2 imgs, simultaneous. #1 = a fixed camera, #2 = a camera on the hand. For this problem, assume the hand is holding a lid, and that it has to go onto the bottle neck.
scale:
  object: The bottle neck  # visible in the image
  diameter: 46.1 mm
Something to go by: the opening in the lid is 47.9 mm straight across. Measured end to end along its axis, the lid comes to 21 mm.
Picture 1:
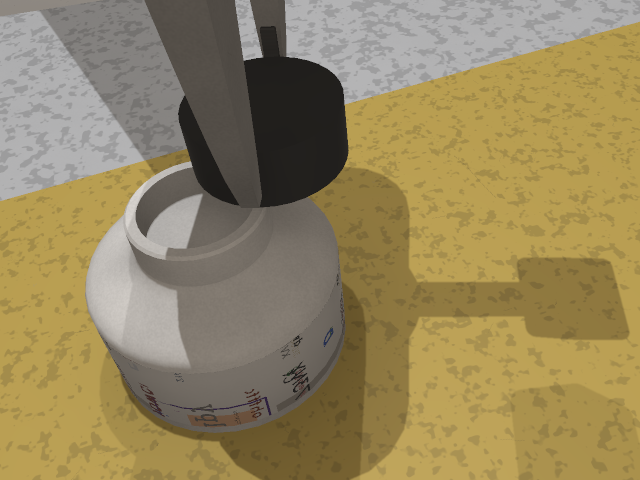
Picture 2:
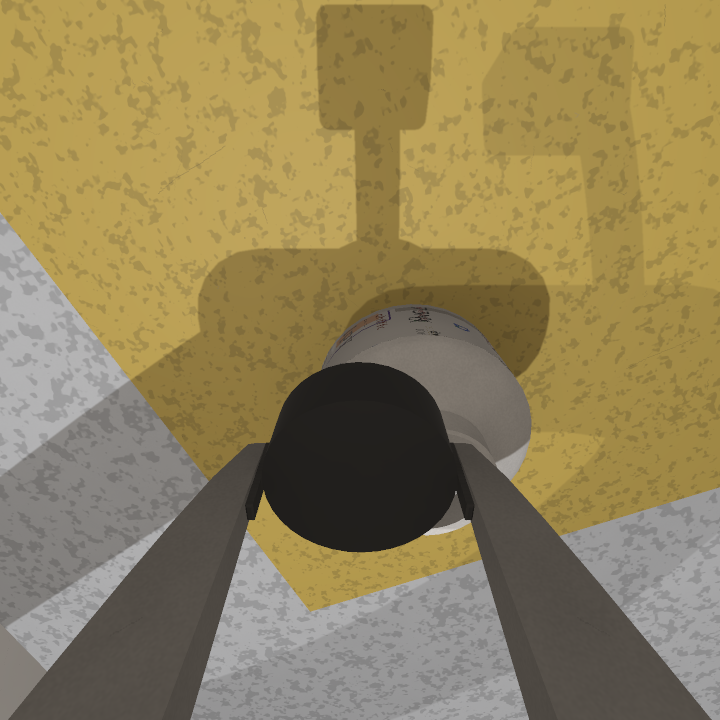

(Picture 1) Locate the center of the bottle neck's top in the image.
(195, 204)
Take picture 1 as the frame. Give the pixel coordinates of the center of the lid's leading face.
(271, 154)
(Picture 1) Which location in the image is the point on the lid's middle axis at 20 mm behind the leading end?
(261, 104)
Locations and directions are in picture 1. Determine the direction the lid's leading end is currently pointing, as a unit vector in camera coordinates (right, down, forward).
[0.09, 0.69, 0.72]
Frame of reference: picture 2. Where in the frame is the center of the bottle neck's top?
(430, 487)
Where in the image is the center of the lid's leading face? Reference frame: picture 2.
(360, 436)
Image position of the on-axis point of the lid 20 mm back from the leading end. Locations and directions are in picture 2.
(359, 480)
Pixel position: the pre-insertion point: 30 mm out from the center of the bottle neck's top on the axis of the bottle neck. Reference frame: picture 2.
(447, 565)
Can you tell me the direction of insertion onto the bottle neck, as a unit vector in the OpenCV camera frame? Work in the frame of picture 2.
[0.00, -0.42, 0.91]
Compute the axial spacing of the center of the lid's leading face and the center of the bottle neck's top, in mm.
0.6 mm
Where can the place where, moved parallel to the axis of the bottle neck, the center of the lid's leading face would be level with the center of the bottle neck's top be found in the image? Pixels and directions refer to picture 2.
(360, 435)
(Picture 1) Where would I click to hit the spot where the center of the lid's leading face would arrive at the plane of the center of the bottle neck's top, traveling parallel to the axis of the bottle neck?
(271, 156)
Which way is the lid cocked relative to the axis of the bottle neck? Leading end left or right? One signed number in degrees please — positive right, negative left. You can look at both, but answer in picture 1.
0
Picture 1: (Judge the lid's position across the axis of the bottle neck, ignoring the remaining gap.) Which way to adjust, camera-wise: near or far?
Near.
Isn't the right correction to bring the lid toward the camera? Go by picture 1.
Yes
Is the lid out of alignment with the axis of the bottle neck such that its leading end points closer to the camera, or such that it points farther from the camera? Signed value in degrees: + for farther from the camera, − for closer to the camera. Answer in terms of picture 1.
-1
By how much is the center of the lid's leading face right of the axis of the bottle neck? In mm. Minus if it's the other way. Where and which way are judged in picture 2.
-20.4
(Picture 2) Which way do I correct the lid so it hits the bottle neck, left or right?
right
